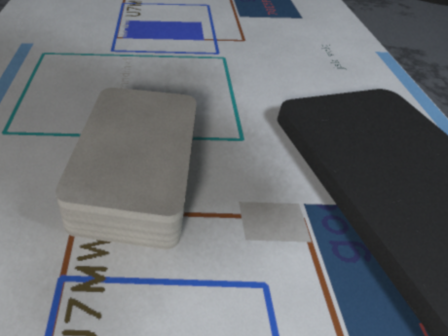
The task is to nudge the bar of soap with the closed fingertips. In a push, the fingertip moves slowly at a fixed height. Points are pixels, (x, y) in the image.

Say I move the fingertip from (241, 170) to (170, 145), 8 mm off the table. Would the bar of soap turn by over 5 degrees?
Yes
